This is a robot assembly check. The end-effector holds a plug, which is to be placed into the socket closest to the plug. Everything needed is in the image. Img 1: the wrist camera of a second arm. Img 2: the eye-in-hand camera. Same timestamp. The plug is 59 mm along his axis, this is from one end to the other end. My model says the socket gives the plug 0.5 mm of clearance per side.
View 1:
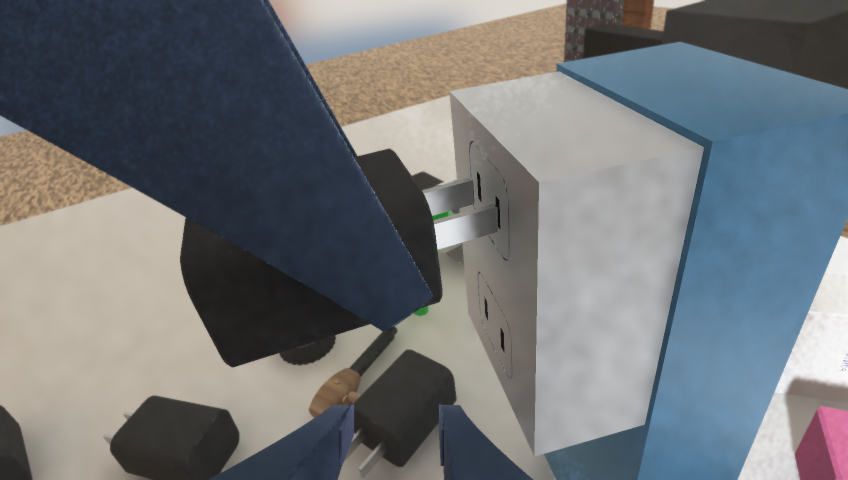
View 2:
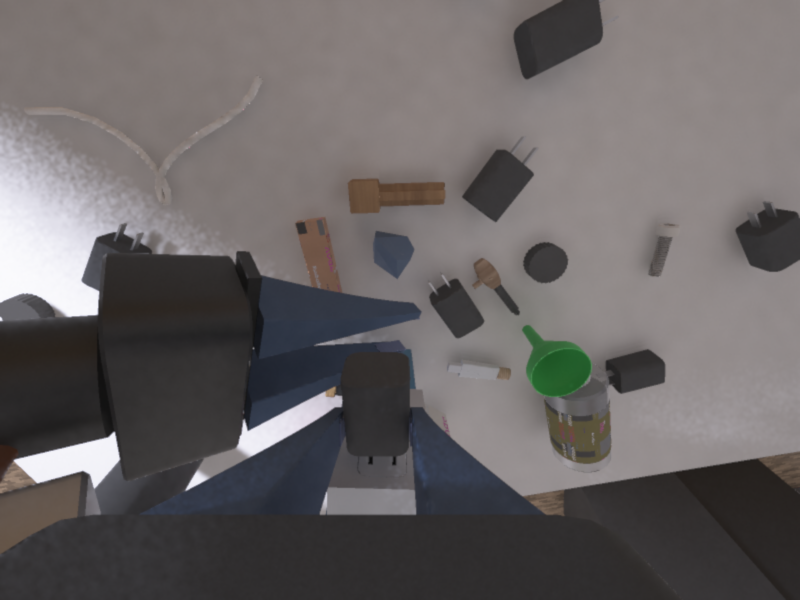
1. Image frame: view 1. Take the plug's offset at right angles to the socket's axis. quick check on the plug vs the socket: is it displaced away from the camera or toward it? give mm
toward the camera, 1.4 mm
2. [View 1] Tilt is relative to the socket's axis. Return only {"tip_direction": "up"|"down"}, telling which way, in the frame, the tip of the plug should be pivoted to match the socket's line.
{"tip_direction": "down"}
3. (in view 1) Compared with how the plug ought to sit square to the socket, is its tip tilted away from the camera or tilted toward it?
Away from the camera
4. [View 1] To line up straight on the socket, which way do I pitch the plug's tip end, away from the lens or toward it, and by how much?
Toward the lens, 4.2°
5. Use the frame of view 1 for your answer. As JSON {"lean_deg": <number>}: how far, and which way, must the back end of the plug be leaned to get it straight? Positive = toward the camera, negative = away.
{"lean_deg": -4.2}
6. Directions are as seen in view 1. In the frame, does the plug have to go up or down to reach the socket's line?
It has to go up in the frame.
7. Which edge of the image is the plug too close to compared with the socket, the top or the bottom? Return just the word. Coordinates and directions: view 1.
bottom
